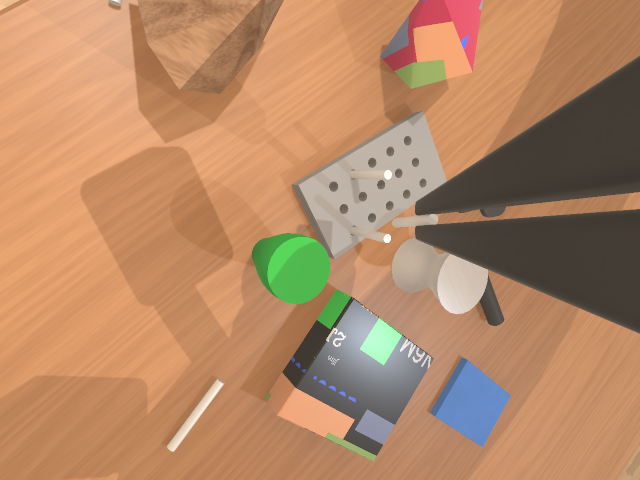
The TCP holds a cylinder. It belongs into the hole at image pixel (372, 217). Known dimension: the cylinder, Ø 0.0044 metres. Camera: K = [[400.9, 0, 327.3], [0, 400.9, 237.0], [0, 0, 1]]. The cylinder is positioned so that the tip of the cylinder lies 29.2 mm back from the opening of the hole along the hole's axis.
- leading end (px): (396, 222)
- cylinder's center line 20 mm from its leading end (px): (413, 221)
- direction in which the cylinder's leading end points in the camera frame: [-0.21, 0.00, 0.98]
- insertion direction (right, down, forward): [-0.47, -0.14, 0.87]
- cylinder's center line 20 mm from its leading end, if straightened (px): (424, 227)
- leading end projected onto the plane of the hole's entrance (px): (362, 216)
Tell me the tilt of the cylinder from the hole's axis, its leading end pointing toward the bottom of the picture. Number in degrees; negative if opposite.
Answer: 5.8
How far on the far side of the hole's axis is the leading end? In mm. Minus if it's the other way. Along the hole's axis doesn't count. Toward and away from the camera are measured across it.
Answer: -6.1
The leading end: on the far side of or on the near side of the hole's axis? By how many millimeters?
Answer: 6.1 mm to the near side
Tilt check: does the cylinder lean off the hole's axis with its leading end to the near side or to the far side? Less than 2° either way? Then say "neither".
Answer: far side
